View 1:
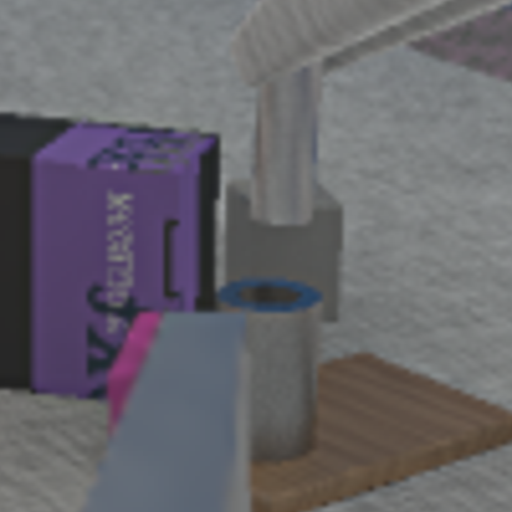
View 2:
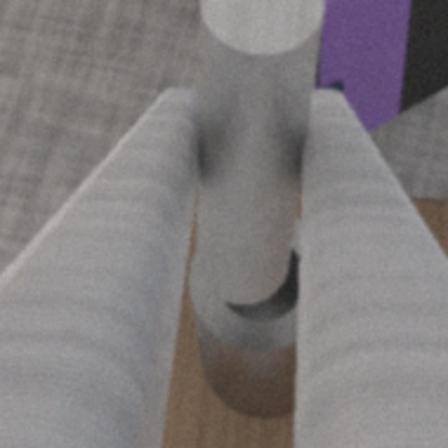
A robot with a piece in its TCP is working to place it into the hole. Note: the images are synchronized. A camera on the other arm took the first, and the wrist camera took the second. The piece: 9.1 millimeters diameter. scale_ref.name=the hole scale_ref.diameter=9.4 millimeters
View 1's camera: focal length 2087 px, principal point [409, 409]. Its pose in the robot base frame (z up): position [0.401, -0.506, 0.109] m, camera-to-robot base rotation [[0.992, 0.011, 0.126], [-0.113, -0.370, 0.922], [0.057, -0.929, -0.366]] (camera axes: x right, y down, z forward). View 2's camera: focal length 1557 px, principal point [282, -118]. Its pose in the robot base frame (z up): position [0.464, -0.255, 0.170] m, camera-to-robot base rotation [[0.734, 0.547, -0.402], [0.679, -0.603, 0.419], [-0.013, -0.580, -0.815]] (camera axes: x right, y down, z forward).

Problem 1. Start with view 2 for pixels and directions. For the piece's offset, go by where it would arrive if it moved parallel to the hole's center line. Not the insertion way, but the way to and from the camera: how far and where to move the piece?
3 mm farther from the camera

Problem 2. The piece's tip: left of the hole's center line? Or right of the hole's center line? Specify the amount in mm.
2 mm left

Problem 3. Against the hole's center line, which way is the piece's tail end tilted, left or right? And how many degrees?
3.6 deg right
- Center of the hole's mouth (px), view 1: [269, 295]
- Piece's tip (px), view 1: [279, 217]
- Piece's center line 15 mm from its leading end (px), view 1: [288, 114]
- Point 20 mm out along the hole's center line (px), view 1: [273, 163]
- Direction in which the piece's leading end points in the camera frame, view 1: [-0.10, 0.94, 0.32]
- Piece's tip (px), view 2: [242, 259]
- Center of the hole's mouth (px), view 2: [262, 278]
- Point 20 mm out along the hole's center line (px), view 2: [257, 200]
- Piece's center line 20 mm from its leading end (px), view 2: [249, 172]
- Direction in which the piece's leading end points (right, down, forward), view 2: [-0.05, 0.58, 0.81]
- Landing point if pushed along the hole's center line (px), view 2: [247, 307]
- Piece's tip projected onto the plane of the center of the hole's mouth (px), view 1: [276, 302]

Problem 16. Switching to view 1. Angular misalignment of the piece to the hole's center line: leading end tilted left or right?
Left

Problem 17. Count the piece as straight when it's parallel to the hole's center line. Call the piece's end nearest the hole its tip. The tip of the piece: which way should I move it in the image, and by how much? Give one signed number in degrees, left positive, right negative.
-2.5°

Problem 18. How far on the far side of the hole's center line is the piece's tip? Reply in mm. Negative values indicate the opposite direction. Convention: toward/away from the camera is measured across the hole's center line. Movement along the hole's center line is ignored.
-3

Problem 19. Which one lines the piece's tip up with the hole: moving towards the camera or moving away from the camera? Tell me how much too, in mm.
3 mm away
